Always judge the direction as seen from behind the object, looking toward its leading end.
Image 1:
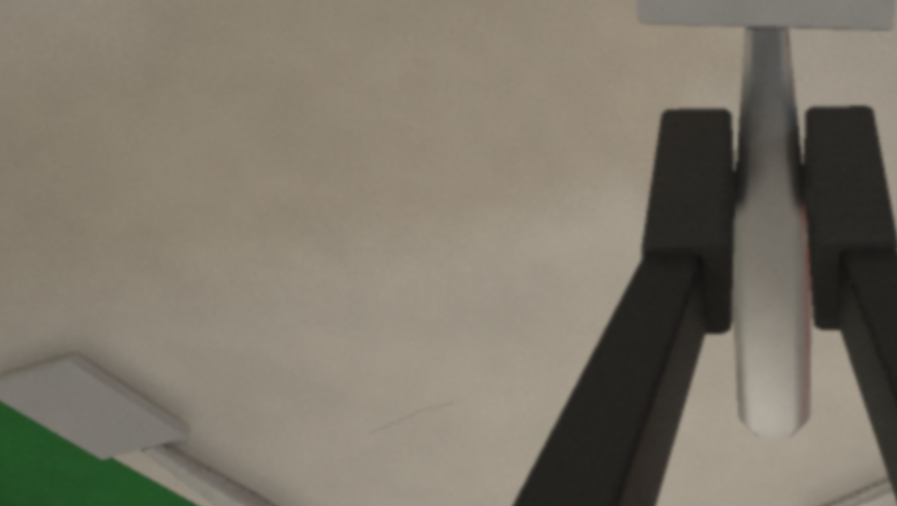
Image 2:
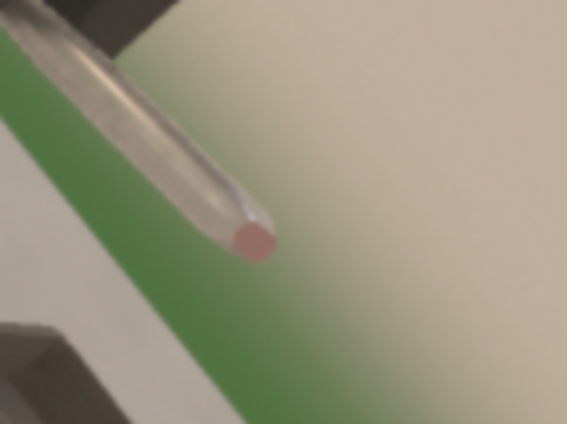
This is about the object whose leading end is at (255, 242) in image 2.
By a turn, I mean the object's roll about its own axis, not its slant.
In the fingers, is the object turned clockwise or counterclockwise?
clockwise
